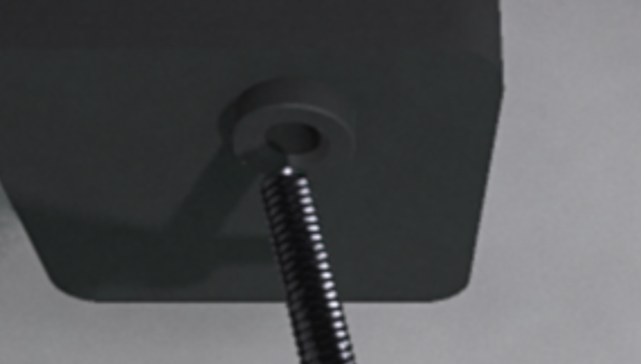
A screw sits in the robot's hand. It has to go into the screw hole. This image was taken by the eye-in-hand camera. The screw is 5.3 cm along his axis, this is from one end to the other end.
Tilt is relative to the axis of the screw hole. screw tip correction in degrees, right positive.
12.6
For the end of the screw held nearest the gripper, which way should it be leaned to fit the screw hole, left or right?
left
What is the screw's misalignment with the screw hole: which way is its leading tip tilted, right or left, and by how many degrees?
Left, 12.6 degrees
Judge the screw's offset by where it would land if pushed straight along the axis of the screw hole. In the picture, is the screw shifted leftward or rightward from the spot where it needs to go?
It's shifted leftward.
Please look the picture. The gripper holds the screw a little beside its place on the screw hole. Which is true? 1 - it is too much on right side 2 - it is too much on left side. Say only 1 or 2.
2
